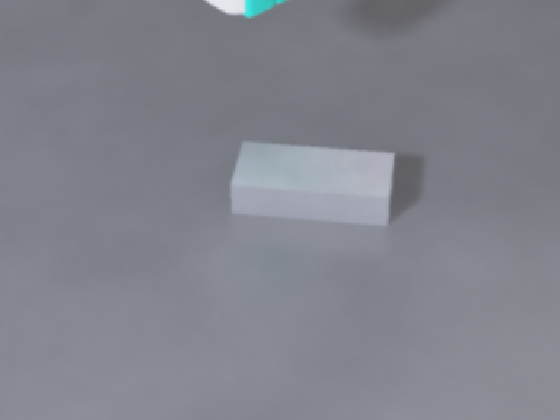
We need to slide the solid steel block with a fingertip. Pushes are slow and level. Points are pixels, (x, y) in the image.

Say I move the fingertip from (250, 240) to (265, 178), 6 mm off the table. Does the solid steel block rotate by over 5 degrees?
Yes
